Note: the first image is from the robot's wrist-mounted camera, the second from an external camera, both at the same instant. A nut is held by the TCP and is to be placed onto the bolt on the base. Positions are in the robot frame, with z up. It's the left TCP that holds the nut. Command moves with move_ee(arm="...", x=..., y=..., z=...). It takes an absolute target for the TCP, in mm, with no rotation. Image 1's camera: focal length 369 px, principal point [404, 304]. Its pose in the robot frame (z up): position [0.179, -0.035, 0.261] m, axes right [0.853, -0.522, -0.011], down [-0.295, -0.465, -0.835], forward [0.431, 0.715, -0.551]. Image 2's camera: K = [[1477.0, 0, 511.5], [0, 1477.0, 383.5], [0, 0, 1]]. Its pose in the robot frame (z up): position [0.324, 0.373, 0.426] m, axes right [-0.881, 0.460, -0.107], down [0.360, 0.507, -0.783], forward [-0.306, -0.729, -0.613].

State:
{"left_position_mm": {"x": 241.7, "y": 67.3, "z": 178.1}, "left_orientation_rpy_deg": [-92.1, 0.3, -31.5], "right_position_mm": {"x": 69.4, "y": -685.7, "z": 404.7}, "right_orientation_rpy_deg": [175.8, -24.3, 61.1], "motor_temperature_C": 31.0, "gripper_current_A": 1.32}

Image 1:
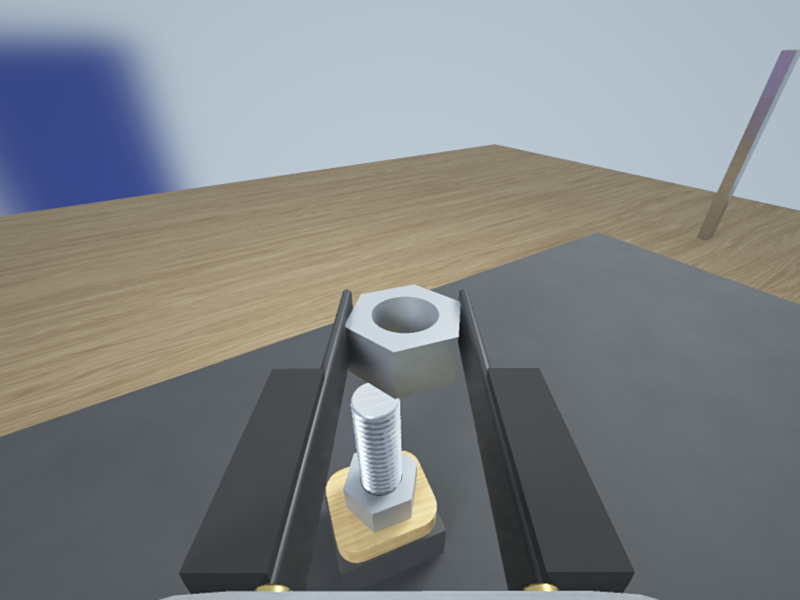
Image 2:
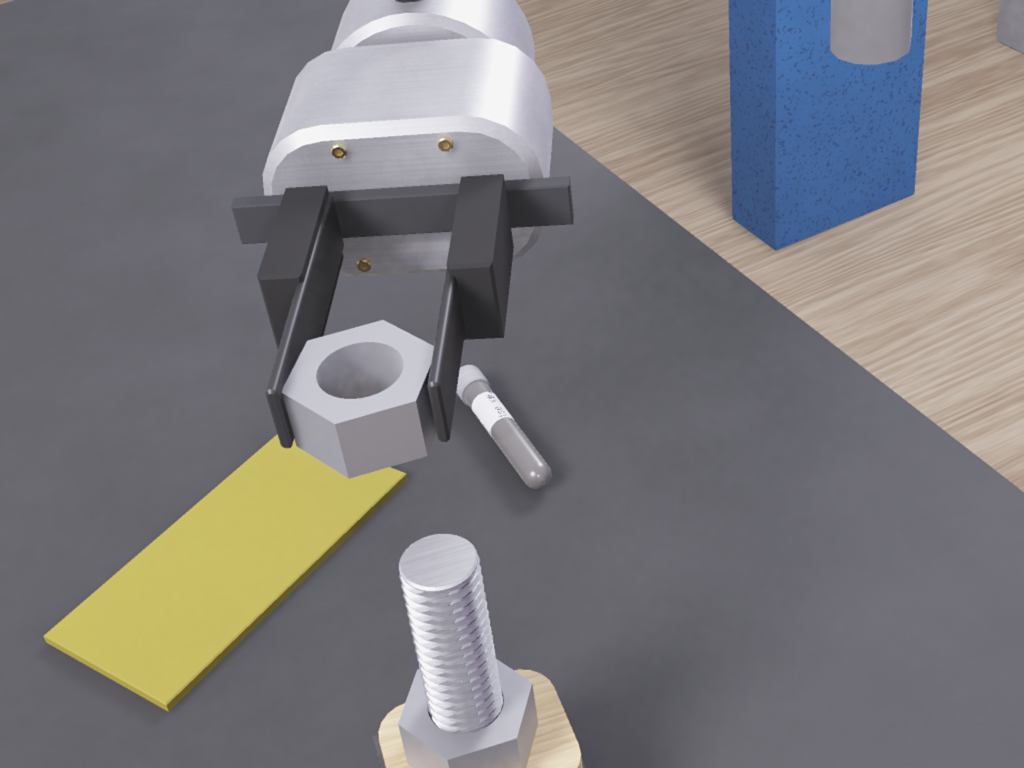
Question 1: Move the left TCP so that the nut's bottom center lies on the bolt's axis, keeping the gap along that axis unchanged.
move_ee(arm="left", x=237.0, y=88.1, z=178.1)

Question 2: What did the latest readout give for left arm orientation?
[-92.1, 0.3, -31.5]
